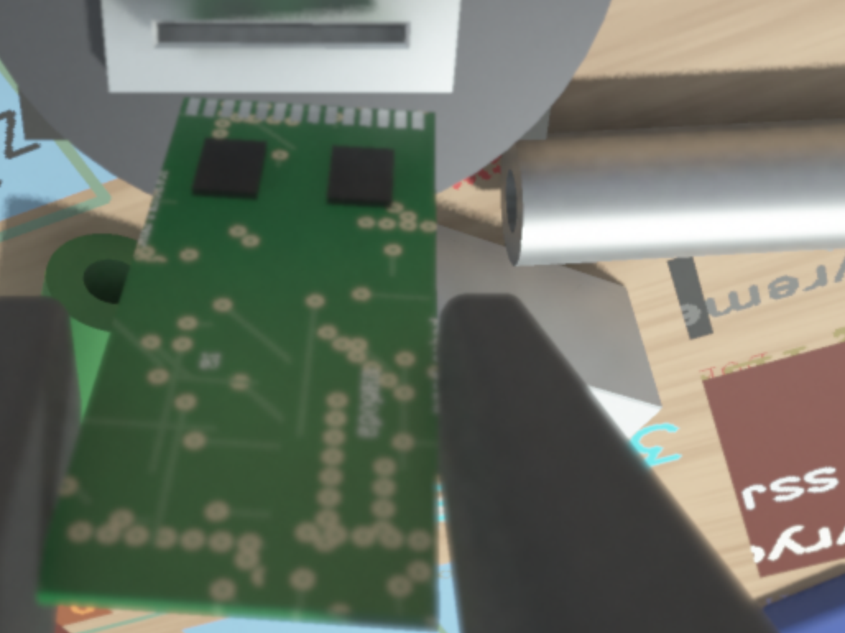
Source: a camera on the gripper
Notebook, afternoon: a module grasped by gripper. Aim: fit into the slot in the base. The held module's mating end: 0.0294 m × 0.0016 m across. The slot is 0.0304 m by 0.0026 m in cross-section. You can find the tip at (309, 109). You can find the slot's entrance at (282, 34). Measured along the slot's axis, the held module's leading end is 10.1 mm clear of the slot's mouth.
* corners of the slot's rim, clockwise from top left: (156, 24), (407, 25), (405, 45), (157, 44)
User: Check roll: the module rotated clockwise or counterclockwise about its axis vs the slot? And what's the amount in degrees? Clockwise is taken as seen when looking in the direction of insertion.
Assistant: 0 degrees
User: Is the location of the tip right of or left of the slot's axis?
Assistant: right
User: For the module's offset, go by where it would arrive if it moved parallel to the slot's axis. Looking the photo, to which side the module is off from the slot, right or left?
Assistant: Right
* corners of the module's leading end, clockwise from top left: (184, 96), (435, 111), (434, 123), (184, 107)
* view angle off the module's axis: 31 degrees
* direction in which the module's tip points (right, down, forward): [0.06, -0.64, 0.76]
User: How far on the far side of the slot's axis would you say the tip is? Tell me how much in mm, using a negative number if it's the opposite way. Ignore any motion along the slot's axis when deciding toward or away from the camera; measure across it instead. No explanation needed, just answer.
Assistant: 5.5
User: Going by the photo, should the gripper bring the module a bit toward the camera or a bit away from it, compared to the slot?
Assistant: A bit toward the camera, 5.5 mm.
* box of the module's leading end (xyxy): [184, 96, 435, 123]
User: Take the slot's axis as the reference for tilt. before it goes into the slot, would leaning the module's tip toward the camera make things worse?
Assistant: yes
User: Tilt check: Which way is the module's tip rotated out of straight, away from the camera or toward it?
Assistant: The tip is rotated 6° toward the camera.
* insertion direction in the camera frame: [-0.06, -0.55, 0.83]
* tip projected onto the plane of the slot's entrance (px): (306, 75)
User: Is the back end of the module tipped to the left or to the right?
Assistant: left
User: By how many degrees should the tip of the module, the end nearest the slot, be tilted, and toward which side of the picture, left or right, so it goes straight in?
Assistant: 7° to the left
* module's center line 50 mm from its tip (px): (262, 419)
